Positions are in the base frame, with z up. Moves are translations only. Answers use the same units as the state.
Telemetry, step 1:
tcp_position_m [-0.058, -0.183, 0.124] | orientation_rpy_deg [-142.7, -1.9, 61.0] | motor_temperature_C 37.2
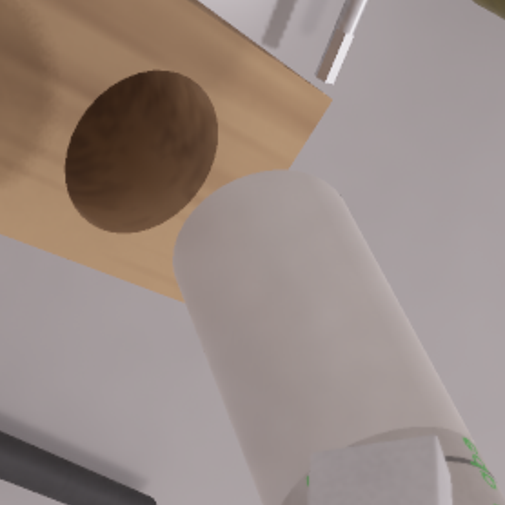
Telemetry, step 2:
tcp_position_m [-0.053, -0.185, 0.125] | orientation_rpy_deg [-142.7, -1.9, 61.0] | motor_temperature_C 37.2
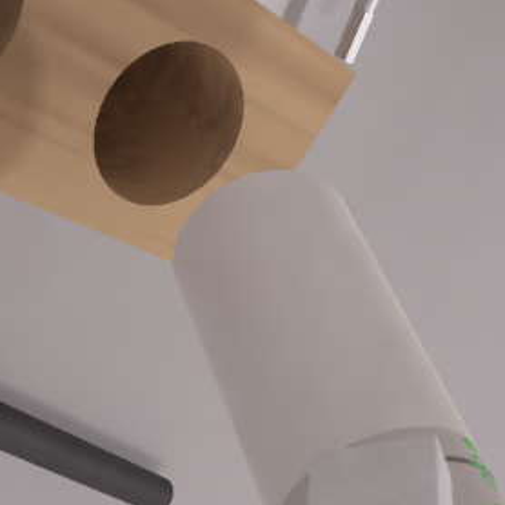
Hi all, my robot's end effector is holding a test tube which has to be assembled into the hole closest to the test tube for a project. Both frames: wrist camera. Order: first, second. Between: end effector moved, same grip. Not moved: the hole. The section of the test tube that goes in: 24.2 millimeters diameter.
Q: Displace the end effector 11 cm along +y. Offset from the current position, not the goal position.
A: [0.000, 0.110, 0.000]

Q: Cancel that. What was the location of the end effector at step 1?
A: [-0.058, -0.183, 0.124]

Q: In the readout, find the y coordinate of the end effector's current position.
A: -0.185 m
